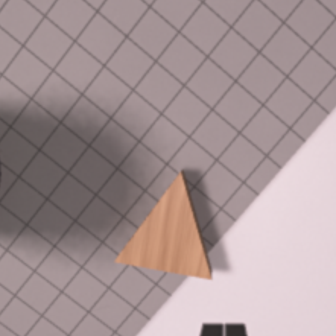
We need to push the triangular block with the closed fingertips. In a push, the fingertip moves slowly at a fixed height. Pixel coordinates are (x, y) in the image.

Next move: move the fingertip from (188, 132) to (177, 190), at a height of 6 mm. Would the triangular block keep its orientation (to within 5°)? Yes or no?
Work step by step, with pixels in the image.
In the image, it goes mostly down.
The center of mass is at (170, 235).
The push's line passes through the center of mass.
Pushing down, through the center of mass, slides it with almost no turn.
Answer: Yes
